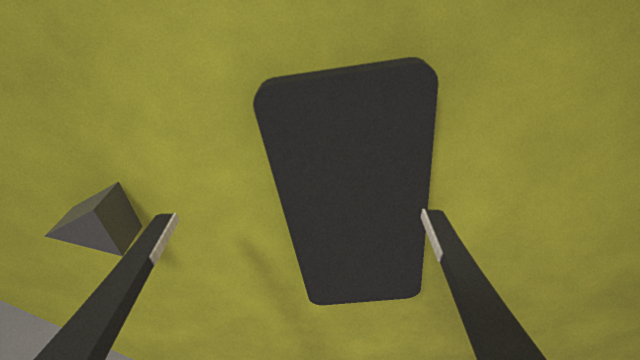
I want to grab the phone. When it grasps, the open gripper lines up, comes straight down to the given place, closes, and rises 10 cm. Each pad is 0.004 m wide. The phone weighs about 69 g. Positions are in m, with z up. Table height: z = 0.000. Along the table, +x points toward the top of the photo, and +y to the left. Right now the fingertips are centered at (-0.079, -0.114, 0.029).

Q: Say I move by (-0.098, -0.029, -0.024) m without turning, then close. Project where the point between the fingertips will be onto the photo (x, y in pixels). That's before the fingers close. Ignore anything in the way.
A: (352, 301)

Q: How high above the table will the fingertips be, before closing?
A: 0.006 m

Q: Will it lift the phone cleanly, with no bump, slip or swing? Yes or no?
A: No

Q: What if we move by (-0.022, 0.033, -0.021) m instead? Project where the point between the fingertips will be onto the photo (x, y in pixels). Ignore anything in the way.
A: (237, 219)

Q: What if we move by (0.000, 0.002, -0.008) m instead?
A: (295, 202)
